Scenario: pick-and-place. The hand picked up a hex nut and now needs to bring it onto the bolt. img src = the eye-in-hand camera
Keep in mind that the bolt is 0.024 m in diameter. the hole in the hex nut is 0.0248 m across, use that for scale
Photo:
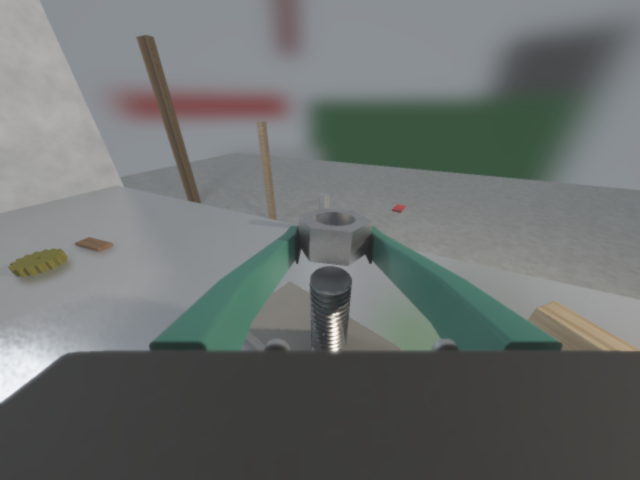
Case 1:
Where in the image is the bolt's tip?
(330, 278)

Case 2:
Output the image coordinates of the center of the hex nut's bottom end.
(332, 248)

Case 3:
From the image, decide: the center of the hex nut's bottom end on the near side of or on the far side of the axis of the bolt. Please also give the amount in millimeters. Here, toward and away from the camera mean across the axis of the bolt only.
24.3 mm to the far side

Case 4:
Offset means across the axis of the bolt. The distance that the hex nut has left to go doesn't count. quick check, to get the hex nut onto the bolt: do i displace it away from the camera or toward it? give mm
toward the camera, 24.3 mm

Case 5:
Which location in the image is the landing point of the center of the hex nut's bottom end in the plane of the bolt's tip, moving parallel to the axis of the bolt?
(332, 253)

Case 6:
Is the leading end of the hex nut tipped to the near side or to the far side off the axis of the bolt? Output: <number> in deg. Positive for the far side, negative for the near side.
-6

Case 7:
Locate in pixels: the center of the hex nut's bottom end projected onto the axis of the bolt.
(331, 273)

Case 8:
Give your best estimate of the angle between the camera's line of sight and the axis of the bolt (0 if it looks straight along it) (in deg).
50

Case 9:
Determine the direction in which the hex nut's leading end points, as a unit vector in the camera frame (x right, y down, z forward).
[-0.04, 0.91, 0.42]

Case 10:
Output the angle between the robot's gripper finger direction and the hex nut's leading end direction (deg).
86

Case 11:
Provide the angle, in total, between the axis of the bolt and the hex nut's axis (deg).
6
